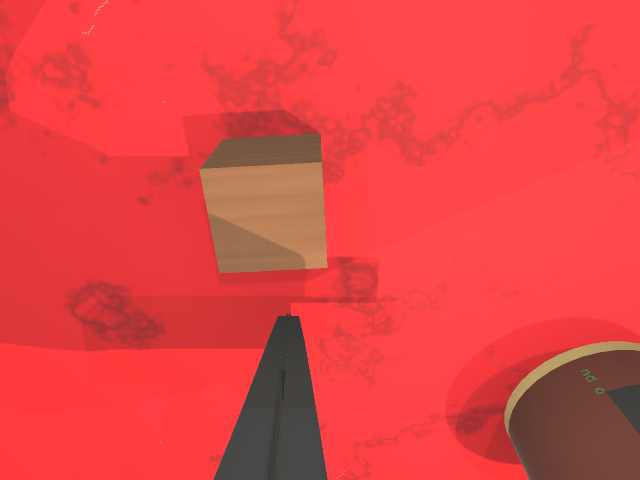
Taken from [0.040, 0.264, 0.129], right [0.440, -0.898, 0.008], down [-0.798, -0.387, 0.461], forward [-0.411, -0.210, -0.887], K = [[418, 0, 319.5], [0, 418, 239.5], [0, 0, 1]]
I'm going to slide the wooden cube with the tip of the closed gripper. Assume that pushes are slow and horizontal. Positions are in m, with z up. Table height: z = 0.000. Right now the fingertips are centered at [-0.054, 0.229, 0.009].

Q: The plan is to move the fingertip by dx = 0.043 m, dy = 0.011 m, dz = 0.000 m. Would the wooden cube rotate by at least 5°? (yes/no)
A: yes

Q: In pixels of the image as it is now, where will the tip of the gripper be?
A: [313, 220]

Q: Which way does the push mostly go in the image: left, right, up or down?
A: up

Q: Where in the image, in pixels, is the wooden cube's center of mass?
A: [272, 199]
